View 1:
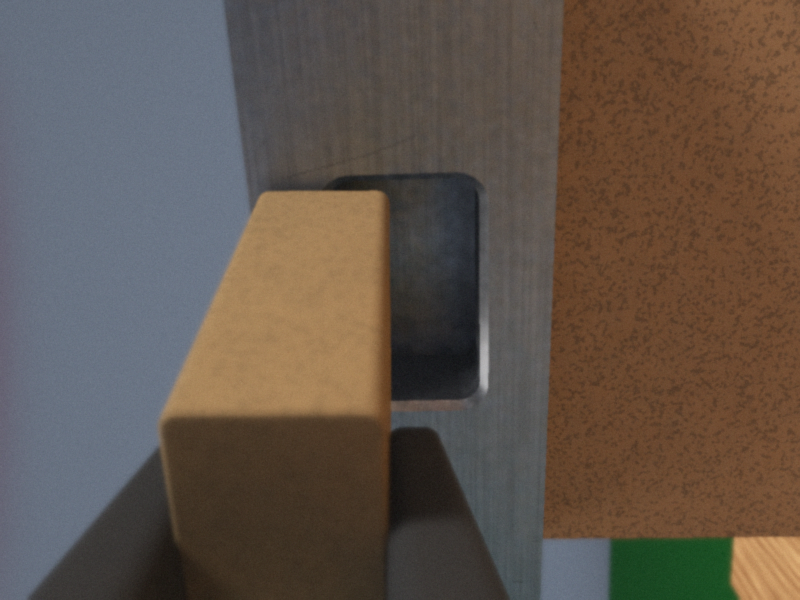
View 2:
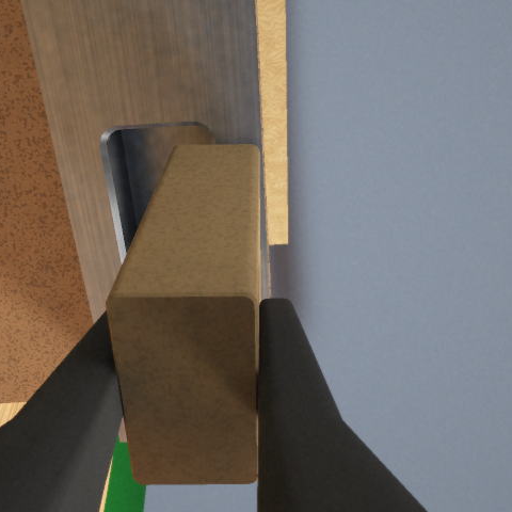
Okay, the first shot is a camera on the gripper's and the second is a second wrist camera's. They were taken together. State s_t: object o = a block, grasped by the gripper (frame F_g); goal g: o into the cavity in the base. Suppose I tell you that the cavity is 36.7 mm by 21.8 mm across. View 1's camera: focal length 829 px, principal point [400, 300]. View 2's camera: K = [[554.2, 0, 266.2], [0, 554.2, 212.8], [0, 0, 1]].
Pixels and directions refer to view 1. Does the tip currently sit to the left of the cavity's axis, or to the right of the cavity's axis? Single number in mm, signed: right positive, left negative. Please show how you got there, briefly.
Tip at [328, 298], cavity at [406, 300]
Gap along the axis ≈ 1.8 mm
Pushed straight in, it lands at [329, 292]
Its miss has a component of 77.6 px left
Scale that way ≈ 6.7 px/mm
Offset = 77.6 / 6.7 = 11.6 mm
=> -11.6

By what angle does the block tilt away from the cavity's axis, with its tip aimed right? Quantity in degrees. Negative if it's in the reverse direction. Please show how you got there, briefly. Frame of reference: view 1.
Tip at [328, 298]
50 mm back along its center line: [290, 531]
If it were straight, that would be at [266, 528]
The difference has a component of 23.9 px right
At about 10.8 px/mm, that's 23.9 / 10.8 = 2.2 mm
Its rear end leans asin(2.2 / 50) = 3° that way, so its tip points left
=> -3

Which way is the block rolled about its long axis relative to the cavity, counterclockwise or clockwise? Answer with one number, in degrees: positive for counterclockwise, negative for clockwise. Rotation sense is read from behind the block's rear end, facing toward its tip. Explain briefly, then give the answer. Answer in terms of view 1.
Across its tip, its midline runs from [266, 298] to [390, 297]
Matched to the cavity, that would run from [266, 300] to [390, 295]
So it's rolled about 2° clockwise
=> -2

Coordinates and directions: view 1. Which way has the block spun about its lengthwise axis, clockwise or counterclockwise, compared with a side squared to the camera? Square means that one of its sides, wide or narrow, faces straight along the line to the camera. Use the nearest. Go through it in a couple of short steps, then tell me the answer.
Across its tip, its midline runs from [266, 298] to [390, 297]
Square to the camera, that would run from [266, 288] to [389, 307]
So it's rolled about 11° counterclockwise
=> counterclockwise

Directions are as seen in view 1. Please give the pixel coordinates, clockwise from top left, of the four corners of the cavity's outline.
[324, 184], [479, 179], [480, 403], [343, 406]

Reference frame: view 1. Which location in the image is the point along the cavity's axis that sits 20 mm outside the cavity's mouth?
[402, 368]

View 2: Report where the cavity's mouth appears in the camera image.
[166, 208]

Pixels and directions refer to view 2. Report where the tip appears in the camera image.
[218, 215]

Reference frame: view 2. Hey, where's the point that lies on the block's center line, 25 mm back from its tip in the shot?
[209, 276]

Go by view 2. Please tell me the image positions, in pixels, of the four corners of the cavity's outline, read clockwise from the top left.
[102, 132], [208, 126], [222, 275], [130, 281]

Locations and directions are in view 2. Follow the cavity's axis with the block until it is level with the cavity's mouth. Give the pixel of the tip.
[219, 212]
